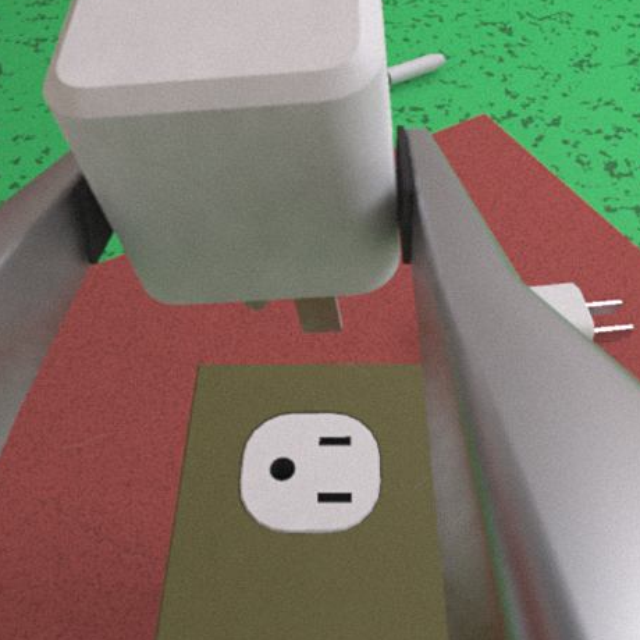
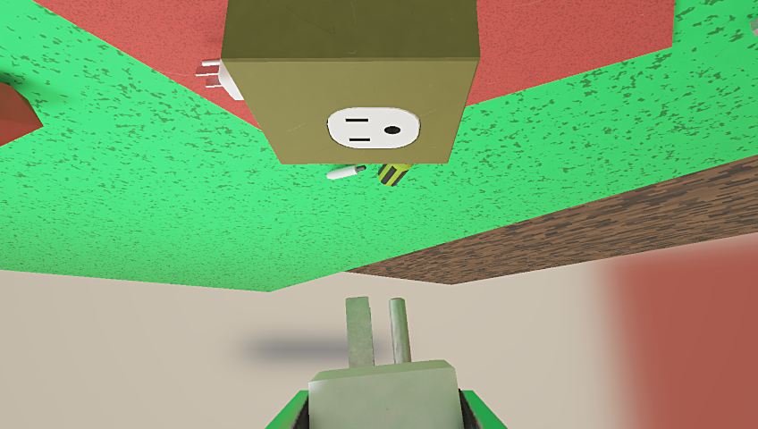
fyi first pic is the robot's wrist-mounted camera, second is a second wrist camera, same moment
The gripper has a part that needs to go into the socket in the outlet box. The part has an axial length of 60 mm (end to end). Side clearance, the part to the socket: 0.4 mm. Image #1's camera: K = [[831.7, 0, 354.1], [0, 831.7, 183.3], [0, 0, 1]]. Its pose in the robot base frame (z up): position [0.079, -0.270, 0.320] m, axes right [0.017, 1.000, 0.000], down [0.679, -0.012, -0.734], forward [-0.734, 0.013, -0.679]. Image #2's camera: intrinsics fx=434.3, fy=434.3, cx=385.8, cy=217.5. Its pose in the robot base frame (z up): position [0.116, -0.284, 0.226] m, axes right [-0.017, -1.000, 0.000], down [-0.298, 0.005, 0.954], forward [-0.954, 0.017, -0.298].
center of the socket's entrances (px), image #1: [310, 468]

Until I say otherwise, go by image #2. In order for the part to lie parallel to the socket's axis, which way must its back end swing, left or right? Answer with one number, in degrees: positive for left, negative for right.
5.1

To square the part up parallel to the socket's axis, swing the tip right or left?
right
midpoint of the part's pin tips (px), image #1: [293, 297]

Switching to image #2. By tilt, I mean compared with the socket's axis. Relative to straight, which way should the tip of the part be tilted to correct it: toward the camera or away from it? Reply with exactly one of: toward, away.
toward

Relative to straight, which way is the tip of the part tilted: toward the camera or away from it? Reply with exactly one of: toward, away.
away

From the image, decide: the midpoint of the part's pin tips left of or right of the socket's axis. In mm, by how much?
right, 1 mm

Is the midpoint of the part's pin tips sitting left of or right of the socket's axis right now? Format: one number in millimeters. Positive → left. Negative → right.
-1
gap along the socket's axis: 54 mm
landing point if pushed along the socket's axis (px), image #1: [306, 462]
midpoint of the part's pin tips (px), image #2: [376, 301]
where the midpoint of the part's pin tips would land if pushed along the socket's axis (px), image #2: [377, 132]
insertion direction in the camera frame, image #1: [0.00, 0.73, 0.68]
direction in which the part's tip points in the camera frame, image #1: [0.09, 0.64, 0.76]
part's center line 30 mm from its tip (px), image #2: [385, 415]

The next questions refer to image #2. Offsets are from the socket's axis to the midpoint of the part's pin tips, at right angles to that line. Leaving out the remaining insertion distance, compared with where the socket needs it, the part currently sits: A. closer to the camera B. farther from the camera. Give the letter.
B
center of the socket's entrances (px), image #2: [374, 130]
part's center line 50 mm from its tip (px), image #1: [231, 76]
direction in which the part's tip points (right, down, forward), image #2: [-0.09, -0.91, 0.41]
